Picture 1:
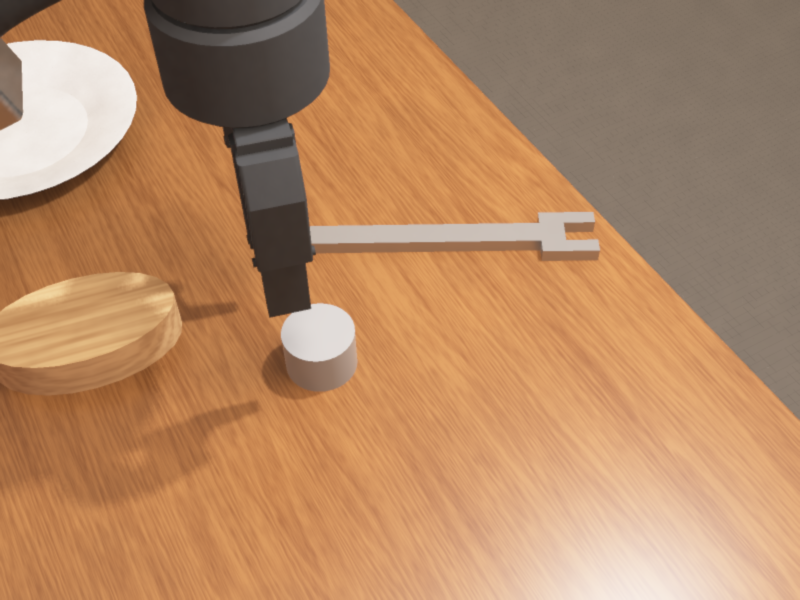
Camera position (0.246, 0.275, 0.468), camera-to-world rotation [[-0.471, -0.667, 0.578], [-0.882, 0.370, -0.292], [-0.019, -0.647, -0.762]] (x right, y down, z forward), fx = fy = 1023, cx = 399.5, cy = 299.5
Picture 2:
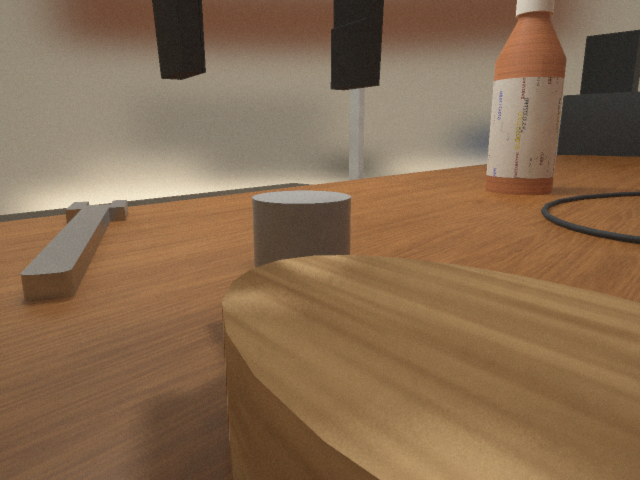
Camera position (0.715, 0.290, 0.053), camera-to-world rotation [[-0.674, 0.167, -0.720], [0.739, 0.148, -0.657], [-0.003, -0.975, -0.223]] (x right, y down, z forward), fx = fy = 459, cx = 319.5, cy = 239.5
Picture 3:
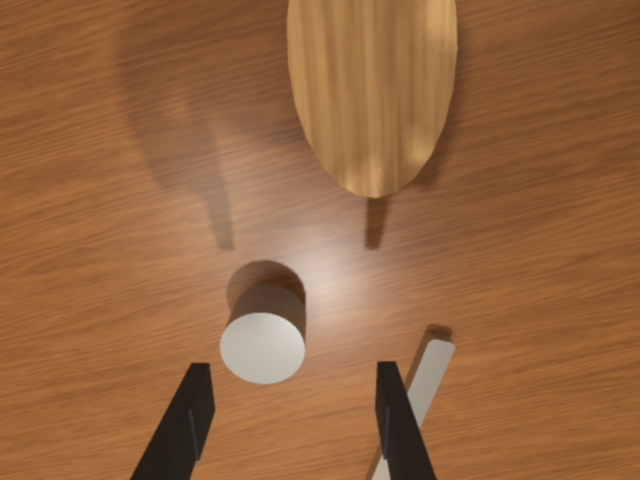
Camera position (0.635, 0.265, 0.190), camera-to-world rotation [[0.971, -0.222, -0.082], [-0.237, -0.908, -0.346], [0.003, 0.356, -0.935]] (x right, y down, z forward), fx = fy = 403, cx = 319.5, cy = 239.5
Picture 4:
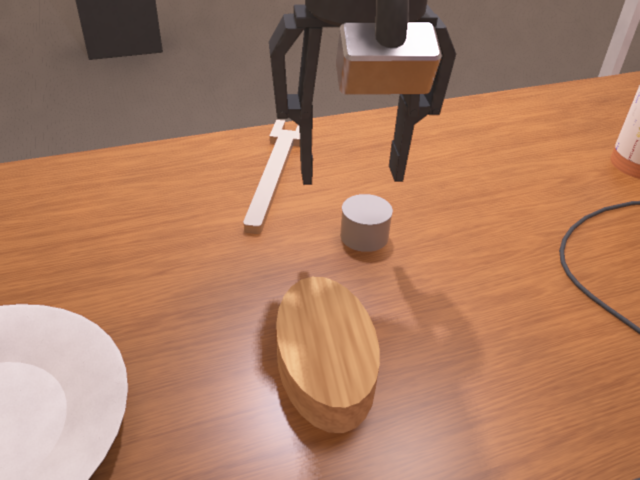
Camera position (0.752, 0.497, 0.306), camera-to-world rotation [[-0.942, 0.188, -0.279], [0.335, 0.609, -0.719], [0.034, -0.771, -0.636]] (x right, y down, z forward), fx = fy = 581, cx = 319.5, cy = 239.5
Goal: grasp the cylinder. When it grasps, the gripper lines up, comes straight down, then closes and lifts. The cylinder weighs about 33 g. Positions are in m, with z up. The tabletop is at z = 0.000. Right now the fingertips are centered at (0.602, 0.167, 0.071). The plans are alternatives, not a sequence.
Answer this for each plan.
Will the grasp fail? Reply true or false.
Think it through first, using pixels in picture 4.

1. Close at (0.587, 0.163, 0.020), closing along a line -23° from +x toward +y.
Open fingertips: (324, 219) and (399, 224)
Their height above the table: 0.020 m
Way in: clear.
The fingers overlap it by 0.008 m from their tips.
Width at the pads: 0.040 m
Once gripped, the pads press on it head-on.
Weight: about 33 g
Center of mass: (365, 222), 0.008 m horizontally from the middle of where it's gripped
The pads can hold that.
Answer: false

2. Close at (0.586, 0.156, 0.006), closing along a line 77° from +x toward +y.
Open fingertips: (353, 208) and (365, 253)
Their height above the table: 0.006 m
Way in: clear.
The fingers overlap it by 0.022 m from their tips.
Width at the pads: 0.040 m
Once gripped, the pads press on it head-on.
Weight: about 33 g
Center of mass: (365, 222), 0.005 m horizontally from the middle of where it's gripped
The pads can hold that.
Answer: false

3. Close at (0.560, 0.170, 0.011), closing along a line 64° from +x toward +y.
Open fingertips: (395, 254) and (395, 208)
Their height above the table: 0.011 m
Way in: clear.
The fingers overlap it by 0.017 m from their tips.
They meet a corner or a slope.
That's too steep for friction to hold.
Answer: true

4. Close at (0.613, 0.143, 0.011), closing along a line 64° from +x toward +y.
Open fingertips: (318, 245) and (326, 201)
Their height above the table: 0.011 m
Way in: clear.
Between the pads: nothing. They close 0.004 m to the side of it.
Answer: true

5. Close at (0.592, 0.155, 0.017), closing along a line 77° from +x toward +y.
Open fingertips: (346, 199) and (358, 244)
Their height above the table: 0.017 m
Way in: clear.
The fingers overlap it by 0.011 m from their tips.
Width at the pads: 0.040 m
Once gripped, the pads press on it head-on.
Weight: about 33 g
Center of mass: (365, 222), 0.011 m horizontally from the middle of where it's gripped
The pads can hold that.
Answer: false
